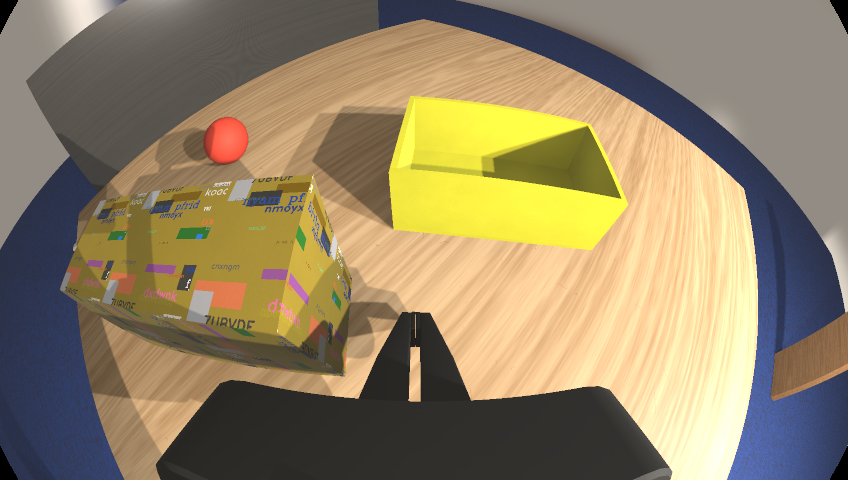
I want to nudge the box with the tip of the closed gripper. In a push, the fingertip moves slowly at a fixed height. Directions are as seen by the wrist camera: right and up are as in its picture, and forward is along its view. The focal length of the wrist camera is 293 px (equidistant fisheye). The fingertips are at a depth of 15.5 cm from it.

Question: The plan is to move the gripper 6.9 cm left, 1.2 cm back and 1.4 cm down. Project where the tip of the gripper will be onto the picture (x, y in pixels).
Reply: (291, 344)

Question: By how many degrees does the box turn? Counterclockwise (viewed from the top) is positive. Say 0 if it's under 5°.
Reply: -17
